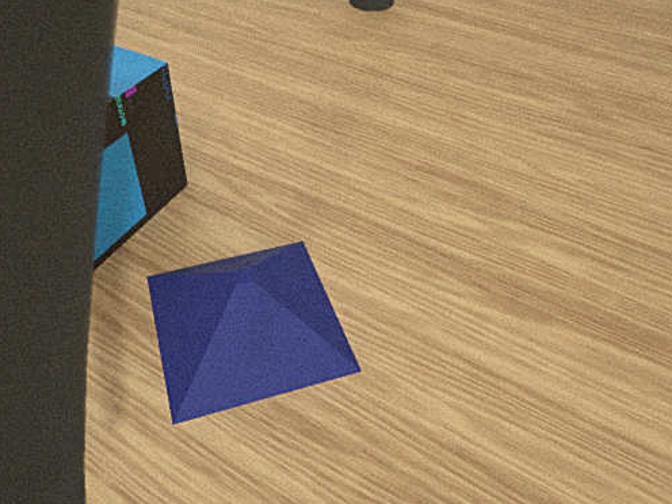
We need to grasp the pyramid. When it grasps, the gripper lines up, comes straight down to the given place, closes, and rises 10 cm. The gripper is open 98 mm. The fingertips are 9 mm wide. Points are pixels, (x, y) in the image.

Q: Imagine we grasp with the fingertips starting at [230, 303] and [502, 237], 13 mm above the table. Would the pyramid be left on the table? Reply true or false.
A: true
